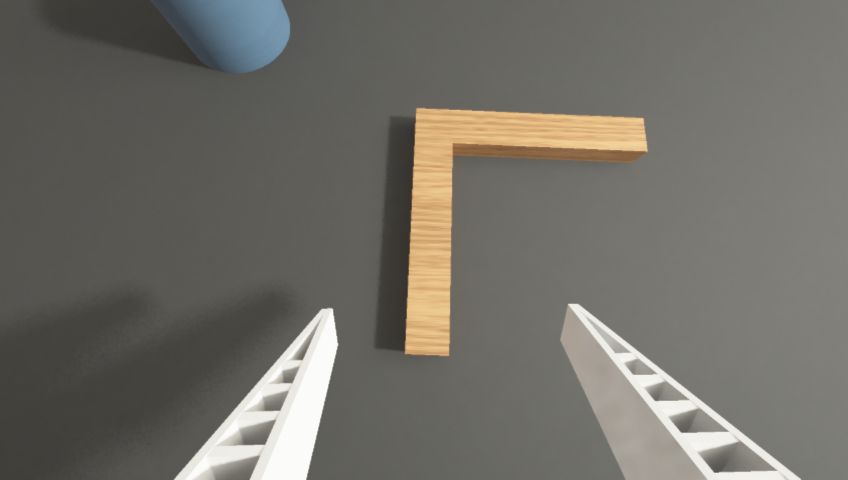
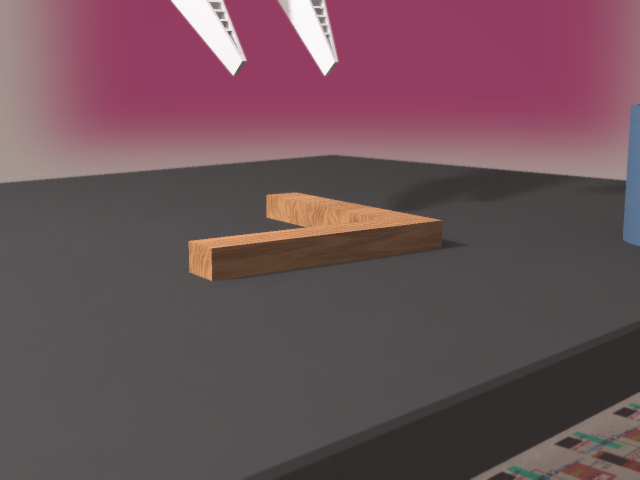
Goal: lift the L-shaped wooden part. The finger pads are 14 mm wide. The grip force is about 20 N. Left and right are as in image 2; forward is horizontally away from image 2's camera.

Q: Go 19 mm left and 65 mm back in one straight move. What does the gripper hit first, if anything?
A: Nothing
